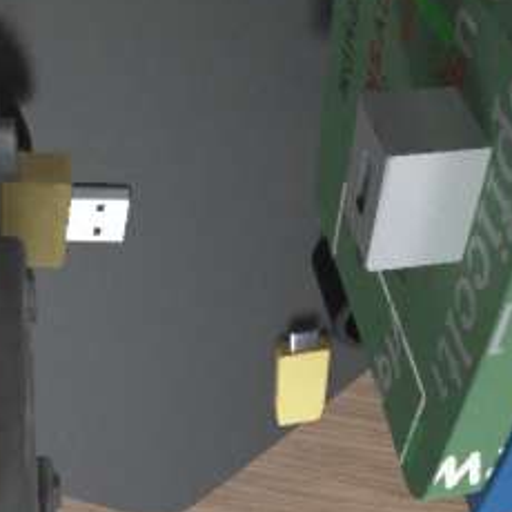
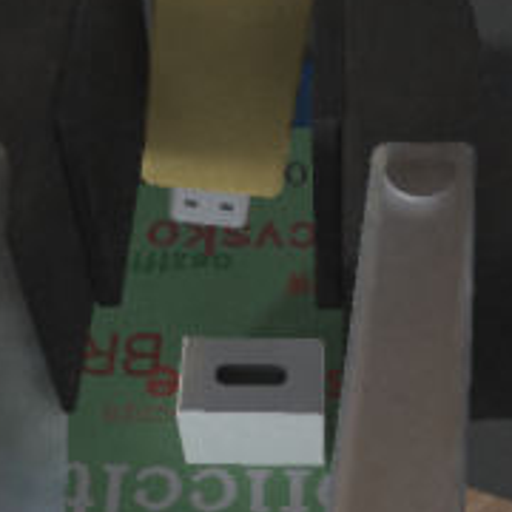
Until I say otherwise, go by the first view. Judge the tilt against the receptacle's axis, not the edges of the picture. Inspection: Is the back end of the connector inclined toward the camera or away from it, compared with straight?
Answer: The back end is inclined 6° toward the camera.
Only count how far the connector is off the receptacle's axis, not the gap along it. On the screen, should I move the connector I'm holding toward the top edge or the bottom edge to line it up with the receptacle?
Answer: top
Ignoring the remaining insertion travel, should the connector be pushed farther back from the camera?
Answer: No.
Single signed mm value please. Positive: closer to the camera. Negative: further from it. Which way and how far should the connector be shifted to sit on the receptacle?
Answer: 3.5
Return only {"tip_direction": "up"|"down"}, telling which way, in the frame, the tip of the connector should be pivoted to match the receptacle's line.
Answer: {"tip_direction": "up"}
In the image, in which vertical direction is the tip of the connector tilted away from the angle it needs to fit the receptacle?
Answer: Down
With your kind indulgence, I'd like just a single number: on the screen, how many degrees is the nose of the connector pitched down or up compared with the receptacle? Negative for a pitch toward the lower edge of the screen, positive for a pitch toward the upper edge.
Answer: -6°
